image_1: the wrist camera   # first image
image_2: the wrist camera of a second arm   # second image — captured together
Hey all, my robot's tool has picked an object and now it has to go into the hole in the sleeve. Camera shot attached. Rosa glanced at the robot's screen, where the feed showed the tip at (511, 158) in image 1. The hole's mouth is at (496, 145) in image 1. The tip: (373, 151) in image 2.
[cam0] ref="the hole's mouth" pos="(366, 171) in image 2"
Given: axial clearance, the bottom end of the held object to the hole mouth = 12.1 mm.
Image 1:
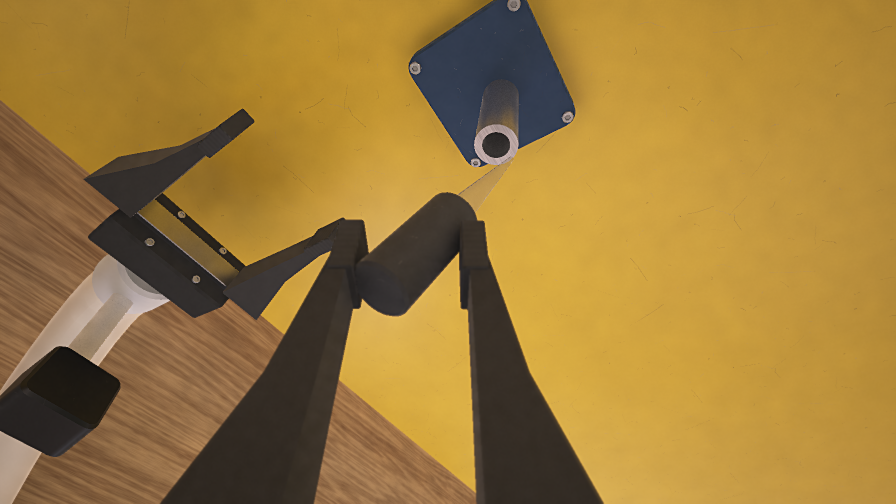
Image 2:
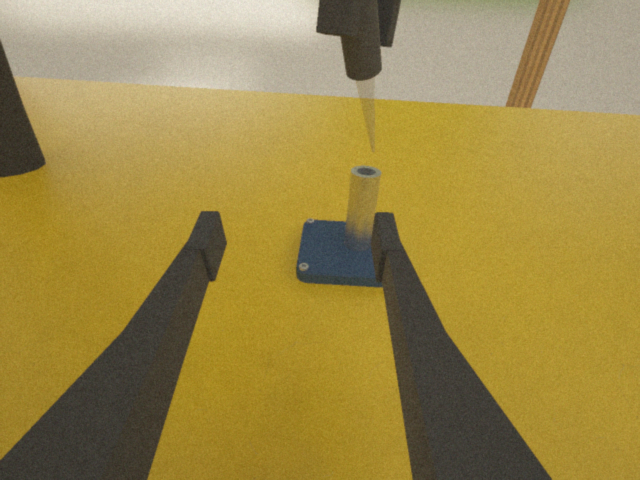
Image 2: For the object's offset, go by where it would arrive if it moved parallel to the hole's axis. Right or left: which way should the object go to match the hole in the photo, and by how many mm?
Left, 3.2 mm

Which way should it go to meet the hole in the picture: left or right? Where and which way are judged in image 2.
Left

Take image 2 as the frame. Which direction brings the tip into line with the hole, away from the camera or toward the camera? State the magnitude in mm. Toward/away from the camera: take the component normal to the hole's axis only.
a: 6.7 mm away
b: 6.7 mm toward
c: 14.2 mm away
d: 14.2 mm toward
b

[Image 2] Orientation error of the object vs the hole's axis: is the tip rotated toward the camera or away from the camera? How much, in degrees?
away, 19 degrees

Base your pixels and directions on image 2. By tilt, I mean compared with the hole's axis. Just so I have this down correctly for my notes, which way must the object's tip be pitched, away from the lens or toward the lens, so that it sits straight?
Toward

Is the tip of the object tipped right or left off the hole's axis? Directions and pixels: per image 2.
right

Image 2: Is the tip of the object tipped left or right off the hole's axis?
right
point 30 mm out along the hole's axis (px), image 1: (492, 178)
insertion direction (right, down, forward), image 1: [0.13, -0.64, 0.76]
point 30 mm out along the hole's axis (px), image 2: (371, 126)
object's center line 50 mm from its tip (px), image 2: (364, 78)
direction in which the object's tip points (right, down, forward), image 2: [0.20, 0.63, 0.75]
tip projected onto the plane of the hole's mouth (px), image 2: (371, 168)
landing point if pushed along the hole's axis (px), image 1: (512, 146)

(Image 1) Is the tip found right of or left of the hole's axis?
right

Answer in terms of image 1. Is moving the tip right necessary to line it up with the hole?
no
